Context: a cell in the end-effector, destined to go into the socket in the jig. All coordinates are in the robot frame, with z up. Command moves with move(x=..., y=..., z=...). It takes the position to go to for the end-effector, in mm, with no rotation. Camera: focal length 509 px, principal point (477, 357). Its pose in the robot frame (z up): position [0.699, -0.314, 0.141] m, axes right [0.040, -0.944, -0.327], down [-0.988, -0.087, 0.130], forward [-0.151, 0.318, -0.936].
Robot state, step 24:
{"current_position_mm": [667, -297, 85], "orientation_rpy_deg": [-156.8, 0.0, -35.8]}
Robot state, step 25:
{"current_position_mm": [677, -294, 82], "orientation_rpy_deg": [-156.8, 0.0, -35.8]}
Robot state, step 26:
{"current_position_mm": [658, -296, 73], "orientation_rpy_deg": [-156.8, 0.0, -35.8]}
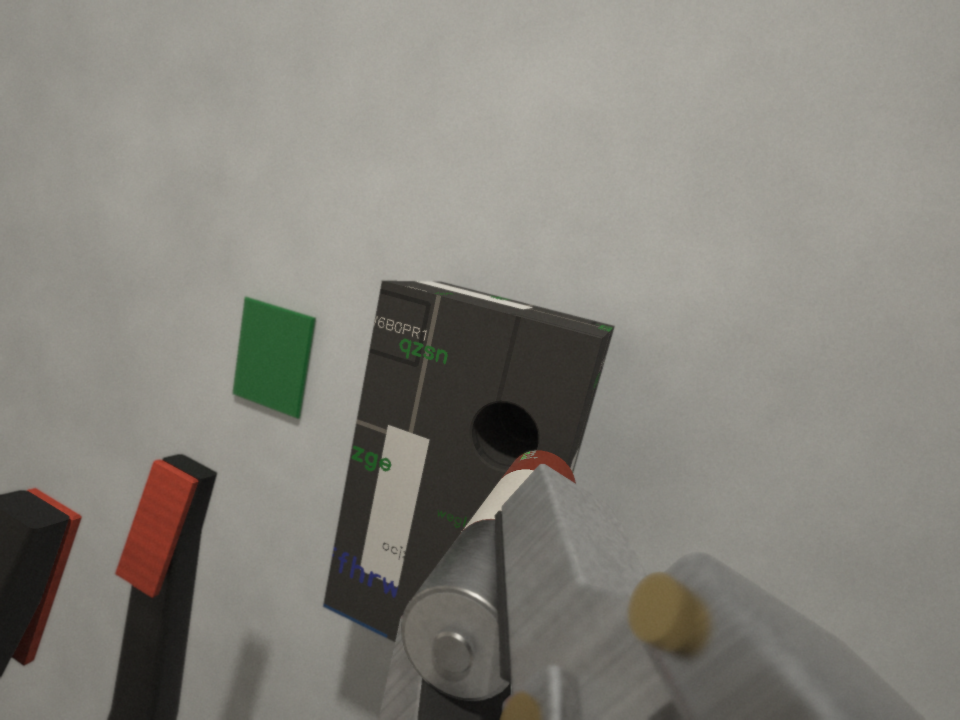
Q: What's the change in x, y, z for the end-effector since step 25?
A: [-19, -2, -9]
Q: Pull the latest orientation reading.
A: [-156.8, 0.0, -35.8]
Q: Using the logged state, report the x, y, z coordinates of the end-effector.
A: [658, -296, 73]
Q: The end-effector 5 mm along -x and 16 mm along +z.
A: move(x=653, y=-296, z=89)
